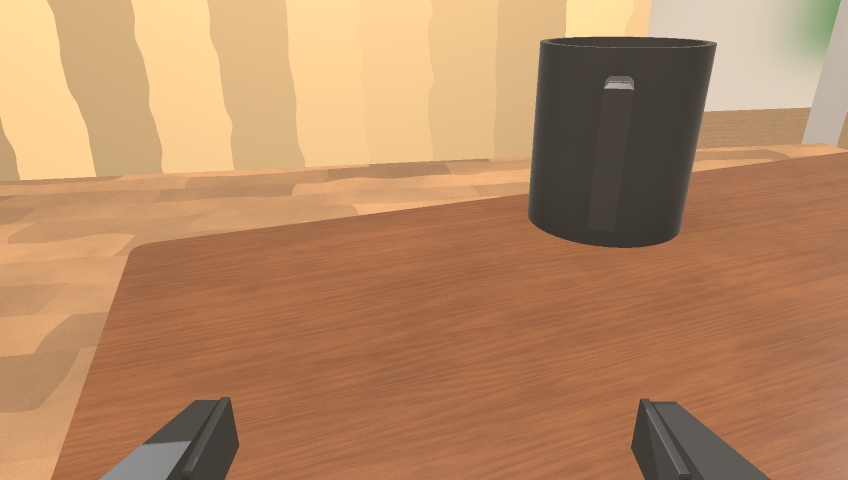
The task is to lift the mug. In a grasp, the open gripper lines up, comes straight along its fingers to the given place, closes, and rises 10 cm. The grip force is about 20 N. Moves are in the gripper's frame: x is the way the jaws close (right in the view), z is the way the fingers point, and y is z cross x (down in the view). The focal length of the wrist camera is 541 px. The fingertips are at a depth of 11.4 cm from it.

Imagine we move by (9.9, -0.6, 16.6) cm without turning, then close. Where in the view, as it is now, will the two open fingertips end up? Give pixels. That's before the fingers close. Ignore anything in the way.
(550, 169) and (724, 169)

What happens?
It's held firmly, and lifts cleanly.

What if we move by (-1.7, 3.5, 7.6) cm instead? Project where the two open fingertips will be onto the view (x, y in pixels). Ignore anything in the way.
(271, 347) and (501, 348)
